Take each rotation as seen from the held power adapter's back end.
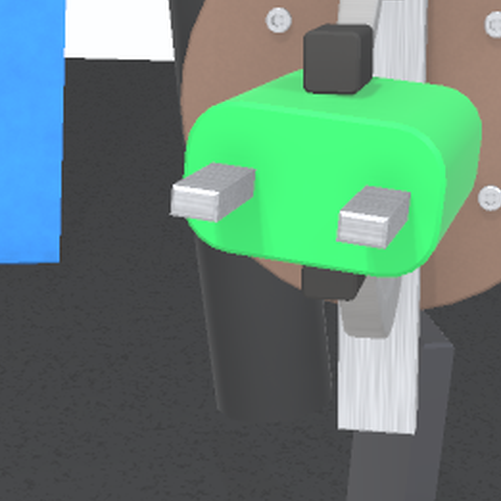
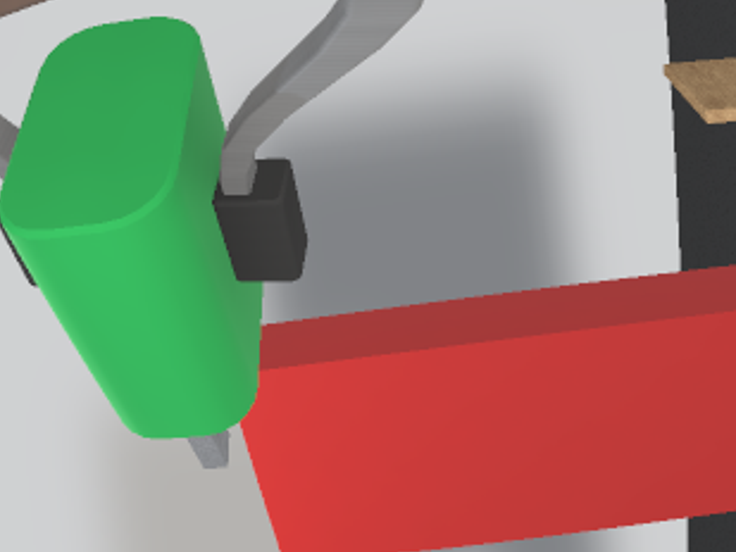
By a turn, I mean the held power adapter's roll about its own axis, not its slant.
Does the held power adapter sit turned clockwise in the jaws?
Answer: No
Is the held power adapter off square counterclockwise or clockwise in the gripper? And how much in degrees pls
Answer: Counterclockwise, 6 degrees
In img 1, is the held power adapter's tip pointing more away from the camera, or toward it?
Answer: Toward
